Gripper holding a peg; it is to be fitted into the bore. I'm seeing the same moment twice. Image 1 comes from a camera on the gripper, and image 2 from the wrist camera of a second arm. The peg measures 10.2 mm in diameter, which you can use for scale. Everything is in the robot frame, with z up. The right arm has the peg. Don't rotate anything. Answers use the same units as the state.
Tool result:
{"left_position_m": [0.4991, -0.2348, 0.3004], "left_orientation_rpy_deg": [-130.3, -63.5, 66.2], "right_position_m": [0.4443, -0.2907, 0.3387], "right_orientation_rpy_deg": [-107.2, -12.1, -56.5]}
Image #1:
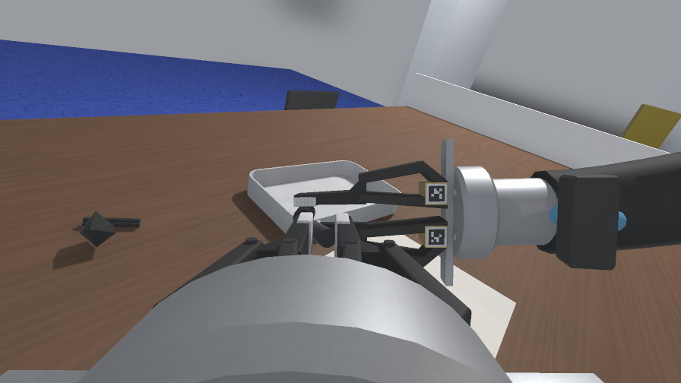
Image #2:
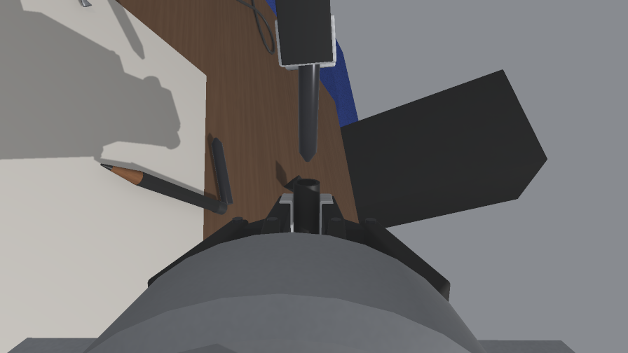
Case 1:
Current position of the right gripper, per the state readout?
[0.4443, -0.2907, 0.3387]
